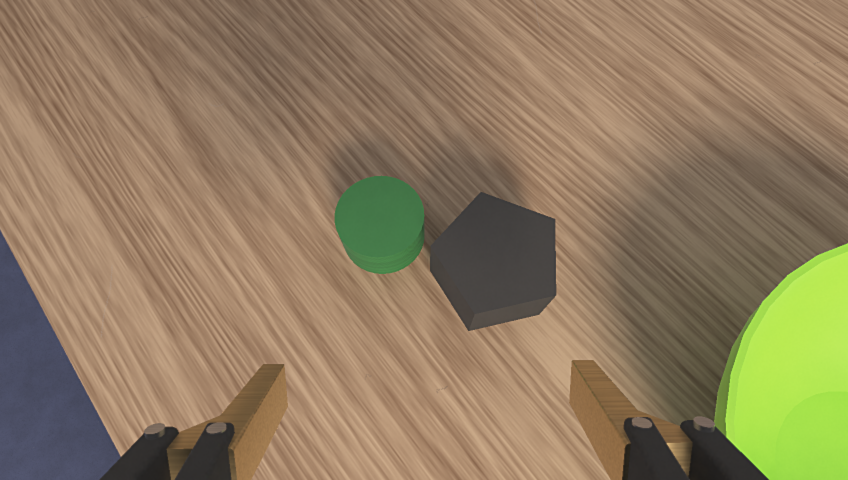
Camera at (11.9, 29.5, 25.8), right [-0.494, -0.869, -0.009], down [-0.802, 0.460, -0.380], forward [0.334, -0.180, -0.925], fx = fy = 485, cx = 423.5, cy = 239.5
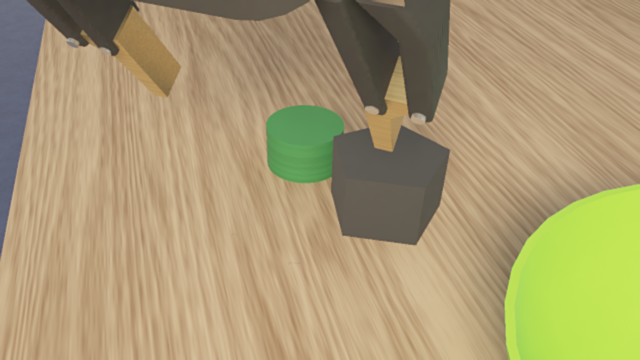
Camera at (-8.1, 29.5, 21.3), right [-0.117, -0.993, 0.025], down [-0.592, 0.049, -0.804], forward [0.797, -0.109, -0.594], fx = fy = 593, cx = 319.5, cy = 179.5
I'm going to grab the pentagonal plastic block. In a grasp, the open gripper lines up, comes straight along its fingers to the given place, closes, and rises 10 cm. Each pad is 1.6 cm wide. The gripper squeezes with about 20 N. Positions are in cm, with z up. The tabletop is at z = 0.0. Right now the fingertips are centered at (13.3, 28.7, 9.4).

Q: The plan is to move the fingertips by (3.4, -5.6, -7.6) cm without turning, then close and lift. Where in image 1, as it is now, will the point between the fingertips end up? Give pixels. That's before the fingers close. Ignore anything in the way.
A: (490, 284)

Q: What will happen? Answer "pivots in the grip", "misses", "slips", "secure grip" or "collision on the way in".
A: secure grip

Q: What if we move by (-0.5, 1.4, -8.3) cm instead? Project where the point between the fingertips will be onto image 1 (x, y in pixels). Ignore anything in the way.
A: (408, 427)

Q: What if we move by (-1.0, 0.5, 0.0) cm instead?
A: (429, 421)

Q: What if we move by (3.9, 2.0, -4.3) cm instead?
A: (342, 336)

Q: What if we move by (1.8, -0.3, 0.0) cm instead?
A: (409, 330)

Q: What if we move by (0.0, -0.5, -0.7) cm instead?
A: (441, 378)

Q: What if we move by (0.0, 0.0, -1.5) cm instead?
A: (428, 388)

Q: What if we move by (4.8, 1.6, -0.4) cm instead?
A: (324, 288)

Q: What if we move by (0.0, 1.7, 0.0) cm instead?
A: (381, 411)
